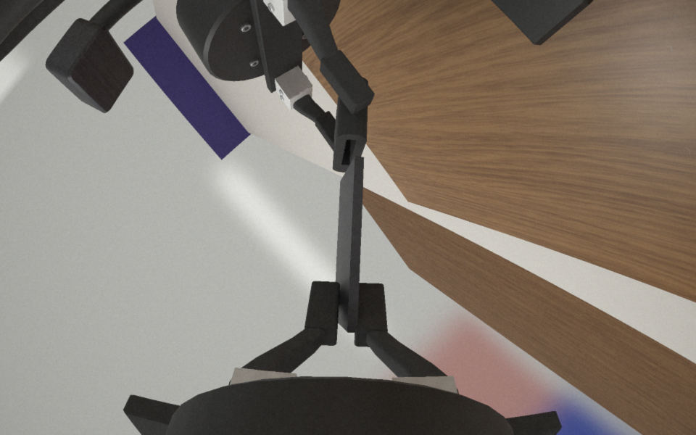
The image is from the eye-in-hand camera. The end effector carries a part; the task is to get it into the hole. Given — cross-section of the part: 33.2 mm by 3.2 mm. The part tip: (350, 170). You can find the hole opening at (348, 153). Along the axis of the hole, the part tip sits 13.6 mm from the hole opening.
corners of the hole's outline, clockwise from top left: (346, 139), (356, 140), (349, 165), (341, 164)
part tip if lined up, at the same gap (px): (346, 183)
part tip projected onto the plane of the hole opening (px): (352, 136)
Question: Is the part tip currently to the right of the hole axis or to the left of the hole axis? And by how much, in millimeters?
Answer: right, 1.4 mm
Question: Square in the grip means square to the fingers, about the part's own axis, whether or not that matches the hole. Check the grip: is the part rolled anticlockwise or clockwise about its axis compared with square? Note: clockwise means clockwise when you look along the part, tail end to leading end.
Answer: clockwise
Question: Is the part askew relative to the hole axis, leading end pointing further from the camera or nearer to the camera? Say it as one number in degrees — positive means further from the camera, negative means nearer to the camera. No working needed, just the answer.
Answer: 0
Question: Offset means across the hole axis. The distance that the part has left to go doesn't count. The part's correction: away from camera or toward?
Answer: Away from the camera.
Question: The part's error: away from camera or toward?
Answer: Toward the camera.
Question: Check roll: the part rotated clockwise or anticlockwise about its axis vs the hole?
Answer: clockwise
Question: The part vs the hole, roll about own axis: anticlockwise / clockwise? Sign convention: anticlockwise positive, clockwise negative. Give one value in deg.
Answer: -5
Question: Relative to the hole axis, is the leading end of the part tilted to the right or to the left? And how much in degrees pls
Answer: 0°
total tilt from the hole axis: 0°
